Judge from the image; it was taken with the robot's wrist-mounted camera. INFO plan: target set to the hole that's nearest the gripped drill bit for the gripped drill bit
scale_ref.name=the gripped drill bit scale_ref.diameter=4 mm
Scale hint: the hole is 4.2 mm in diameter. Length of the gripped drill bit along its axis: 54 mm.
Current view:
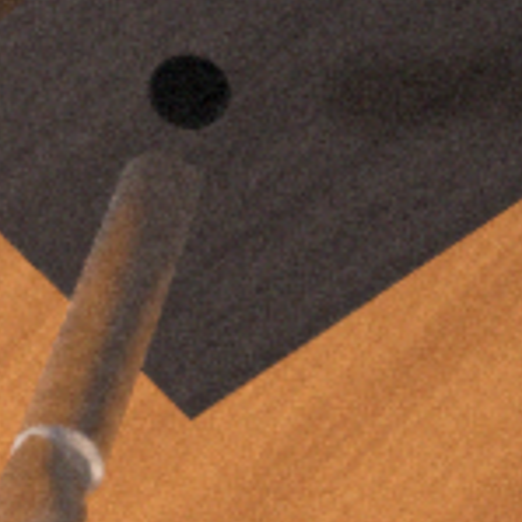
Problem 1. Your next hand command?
Move the gripped drill bit 1.7 mm toward the camera. Then push it straight in.
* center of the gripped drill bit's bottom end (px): (162, 183)
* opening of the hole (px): (189, 92)
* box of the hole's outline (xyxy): [148, 54, 230, 129]
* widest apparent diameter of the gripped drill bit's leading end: 80 px
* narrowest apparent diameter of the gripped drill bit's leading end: 69 px
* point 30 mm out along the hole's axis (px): (74, 430)
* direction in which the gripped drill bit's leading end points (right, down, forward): [0.26, -0.58, 0.77]
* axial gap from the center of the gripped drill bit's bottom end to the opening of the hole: 6.5 mm
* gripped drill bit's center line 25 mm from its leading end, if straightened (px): (60, 484)
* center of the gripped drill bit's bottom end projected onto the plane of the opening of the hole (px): (182, 121)
